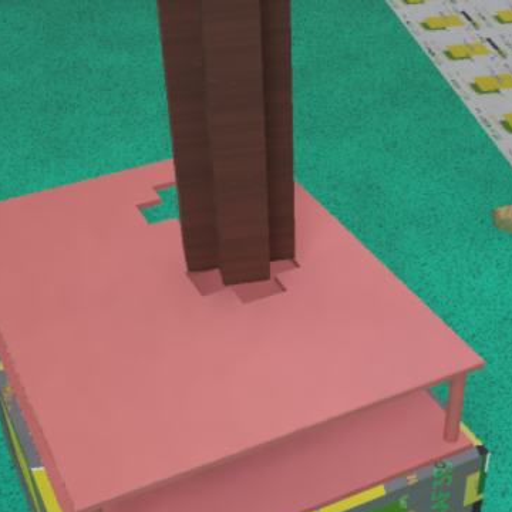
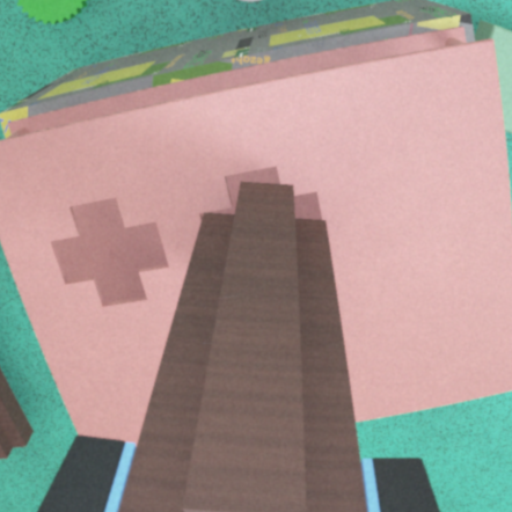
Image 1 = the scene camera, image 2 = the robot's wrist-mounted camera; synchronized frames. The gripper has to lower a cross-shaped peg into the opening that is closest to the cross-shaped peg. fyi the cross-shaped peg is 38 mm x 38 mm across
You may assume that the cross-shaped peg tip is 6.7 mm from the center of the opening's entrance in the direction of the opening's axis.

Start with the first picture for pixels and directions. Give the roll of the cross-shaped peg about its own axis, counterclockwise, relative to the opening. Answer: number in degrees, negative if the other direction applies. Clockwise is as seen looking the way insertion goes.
-15
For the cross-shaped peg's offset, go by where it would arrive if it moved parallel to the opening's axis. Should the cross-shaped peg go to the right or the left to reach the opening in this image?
The right
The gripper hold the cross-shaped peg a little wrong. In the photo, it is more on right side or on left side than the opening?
Left side
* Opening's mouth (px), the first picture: x=242, y=269
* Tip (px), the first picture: x=238, y=254
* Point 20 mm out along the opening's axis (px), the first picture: x=239, y=221
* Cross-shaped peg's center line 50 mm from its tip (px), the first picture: x=230, y=125
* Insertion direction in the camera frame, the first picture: [0.03, 0.78, 0.63]
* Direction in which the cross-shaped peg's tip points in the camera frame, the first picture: [0.03, 0.78, 0.63]
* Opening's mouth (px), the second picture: x=263, y=226
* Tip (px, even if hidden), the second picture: x=263, y=238
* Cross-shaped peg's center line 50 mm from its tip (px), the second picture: x=258, y=319
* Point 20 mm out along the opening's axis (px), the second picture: x=261, y=252
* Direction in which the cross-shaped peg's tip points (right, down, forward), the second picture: [0.05, -0.34, 0.94]
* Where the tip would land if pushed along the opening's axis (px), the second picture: x=263, y=230
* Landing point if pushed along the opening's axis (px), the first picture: x=239, y=270
